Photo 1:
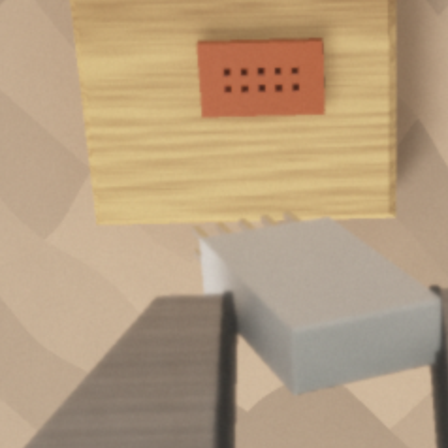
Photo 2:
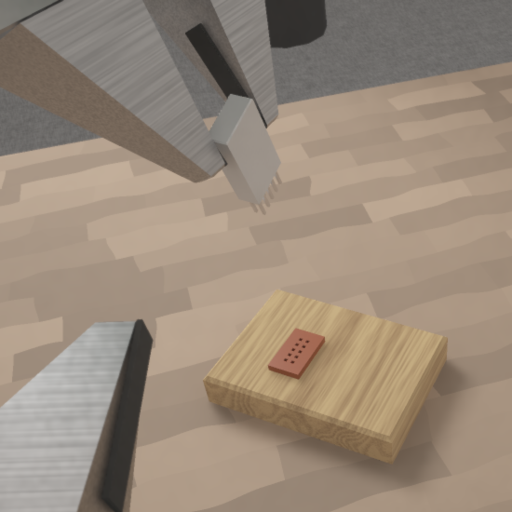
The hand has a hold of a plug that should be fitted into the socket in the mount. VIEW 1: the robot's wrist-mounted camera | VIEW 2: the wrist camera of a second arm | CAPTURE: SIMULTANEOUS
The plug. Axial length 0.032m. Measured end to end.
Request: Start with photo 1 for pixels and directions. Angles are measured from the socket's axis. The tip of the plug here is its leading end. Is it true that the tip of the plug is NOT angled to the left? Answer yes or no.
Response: no
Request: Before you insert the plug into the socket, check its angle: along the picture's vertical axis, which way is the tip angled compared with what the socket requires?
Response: Down
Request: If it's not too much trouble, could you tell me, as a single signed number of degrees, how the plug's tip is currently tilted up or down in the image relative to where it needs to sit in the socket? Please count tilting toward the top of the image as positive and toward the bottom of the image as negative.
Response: -2.3°
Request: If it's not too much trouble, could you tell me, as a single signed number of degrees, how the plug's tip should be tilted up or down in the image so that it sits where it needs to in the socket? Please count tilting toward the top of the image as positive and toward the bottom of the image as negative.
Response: +2.3°
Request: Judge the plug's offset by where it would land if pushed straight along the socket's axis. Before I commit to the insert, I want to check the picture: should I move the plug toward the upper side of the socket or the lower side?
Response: Move it toward the upper side in the picture.
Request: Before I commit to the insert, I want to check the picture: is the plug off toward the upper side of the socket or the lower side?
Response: It's off toward the lower side in the picture.
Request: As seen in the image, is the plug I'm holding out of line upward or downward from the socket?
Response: downward
